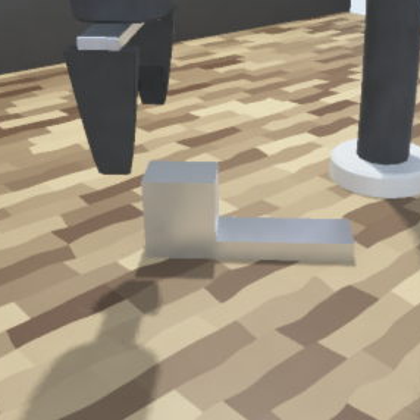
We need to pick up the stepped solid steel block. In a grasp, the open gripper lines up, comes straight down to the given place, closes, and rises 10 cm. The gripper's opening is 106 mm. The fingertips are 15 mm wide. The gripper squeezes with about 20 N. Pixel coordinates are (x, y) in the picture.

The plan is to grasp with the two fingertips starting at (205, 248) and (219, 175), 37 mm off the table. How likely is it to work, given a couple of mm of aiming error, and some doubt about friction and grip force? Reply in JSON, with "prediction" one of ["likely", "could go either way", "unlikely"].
{"prediction": "likely"}
